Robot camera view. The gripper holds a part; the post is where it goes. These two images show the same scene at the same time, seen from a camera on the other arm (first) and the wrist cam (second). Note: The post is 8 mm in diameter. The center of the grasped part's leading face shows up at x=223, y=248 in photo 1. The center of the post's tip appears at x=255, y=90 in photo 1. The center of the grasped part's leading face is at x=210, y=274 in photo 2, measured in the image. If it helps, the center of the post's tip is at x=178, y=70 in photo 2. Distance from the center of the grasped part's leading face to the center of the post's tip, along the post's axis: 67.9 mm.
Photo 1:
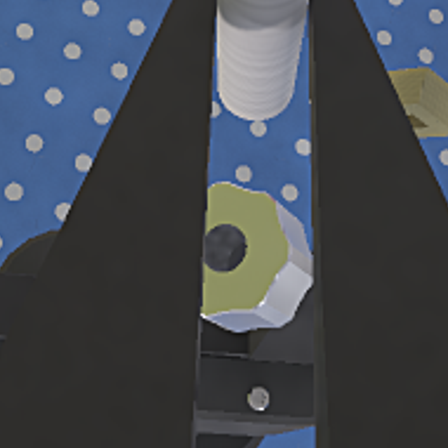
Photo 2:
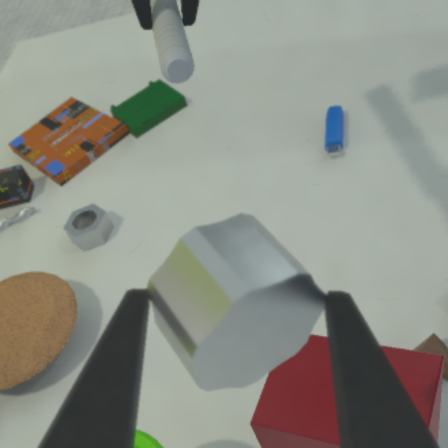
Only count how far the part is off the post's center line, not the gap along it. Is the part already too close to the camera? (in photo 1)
Yes
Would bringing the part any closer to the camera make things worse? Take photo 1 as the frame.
Yes
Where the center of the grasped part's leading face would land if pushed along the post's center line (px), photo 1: x=225, y=98
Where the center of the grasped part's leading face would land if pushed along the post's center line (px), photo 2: x=164, y=66
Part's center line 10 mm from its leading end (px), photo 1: x=244, y=261
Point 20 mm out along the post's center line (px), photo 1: x=250, y=150
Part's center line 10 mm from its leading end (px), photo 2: x=244, y=316
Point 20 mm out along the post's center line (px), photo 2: x=189, y=116
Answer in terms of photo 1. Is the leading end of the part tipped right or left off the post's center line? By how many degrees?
Left, 21°
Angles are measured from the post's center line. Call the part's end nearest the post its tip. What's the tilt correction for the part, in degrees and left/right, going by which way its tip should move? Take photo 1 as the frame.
21° right
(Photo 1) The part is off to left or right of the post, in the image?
Left
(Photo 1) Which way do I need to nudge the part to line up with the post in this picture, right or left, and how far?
Right, 3.1 mm
